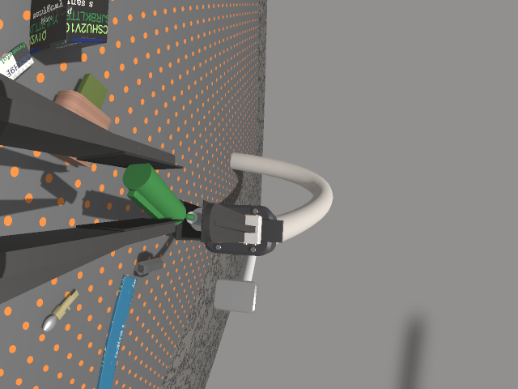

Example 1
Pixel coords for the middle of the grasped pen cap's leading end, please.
[174, 214]

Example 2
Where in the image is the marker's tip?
[185, 216]

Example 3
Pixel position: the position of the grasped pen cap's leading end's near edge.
[185, 216]

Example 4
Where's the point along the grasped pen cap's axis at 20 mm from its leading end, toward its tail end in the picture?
[157, 196]

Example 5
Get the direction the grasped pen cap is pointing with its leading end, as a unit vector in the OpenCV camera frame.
[0.12, 0.43, 0.89]

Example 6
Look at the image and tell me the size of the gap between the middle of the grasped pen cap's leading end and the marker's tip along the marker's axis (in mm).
10.2

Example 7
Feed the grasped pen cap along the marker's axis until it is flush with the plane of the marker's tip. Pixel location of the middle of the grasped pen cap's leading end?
[182, 216]

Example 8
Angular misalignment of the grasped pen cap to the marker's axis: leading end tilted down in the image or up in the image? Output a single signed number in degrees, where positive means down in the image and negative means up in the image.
17

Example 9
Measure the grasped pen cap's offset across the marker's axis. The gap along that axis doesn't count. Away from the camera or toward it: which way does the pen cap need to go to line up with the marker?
toward

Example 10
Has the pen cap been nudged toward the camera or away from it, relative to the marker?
Away from it

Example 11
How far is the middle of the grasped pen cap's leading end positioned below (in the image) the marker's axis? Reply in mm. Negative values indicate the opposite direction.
0.3

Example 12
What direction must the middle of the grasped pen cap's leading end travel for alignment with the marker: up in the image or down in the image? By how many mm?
0.3 mm up
